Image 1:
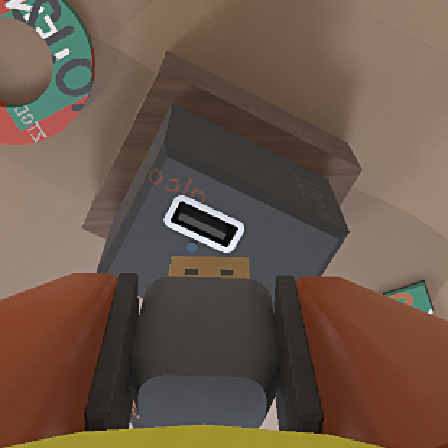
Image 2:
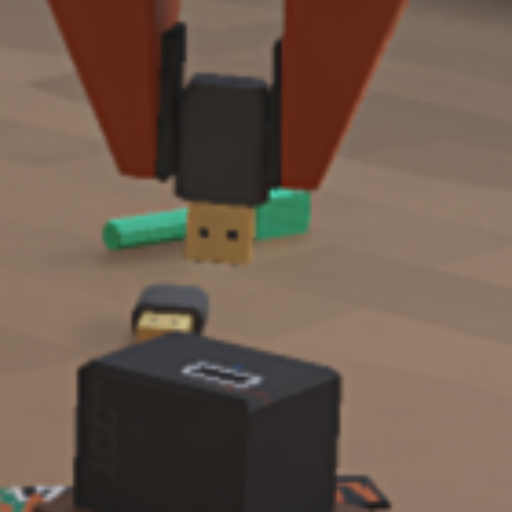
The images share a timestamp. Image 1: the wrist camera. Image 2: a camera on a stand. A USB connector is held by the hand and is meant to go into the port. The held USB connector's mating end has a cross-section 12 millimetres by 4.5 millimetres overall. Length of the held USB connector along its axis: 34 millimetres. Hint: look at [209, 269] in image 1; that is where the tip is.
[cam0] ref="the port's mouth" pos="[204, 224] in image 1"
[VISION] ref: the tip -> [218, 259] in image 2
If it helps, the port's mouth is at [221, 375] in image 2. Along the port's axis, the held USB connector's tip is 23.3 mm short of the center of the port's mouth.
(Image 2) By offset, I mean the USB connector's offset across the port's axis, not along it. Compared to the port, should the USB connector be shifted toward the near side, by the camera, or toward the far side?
Toward the far side, 3.0 mm.
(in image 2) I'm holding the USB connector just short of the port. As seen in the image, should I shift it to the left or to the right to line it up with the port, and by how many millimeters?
To the right, 1.6 mm
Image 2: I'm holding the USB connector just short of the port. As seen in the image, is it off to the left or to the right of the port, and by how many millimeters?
To the left, 1.6 mm
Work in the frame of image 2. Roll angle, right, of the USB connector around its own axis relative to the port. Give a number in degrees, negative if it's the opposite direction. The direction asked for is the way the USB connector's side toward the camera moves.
+26
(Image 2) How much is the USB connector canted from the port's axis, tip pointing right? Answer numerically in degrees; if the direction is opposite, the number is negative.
-1
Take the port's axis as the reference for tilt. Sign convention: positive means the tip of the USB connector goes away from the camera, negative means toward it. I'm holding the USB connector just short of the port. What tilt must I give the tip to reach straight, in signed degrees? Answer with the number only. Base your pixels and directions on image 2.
-3
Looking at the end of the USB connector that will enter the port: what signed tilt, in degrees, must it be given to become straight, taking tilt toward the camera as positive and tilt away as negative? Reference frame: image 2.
3°
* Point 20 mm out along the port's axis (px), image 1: [202, 276]
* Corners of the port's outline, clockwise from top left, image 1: [180, 200], [239, 227], [227, 247], [169, 221]
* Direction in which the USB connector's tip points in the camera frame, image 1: [0.01, -0.31, 0.95]
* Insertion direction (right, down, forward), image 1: [-0.01, -0.36, 0.93]
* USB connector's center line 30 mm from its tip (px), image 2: [227, 103]
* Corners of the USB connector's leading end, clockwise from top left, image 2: [188, 252], [252, 259], [248, 266], [184, 259]
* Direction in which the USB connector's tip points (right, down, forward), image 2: [-0.07, 0.95, 0.32]
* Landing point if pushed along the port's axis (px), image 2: [212, 379]
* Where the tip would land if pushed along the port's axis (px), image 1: [211, 209]
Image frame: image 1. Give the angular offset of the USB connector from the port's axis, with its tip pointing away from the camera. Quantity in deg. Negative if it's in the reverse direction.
+3
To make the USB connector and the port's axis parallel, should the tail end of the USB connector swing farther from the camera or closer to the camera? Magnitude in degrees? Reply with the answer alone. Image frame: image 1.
Farther, 3 deg
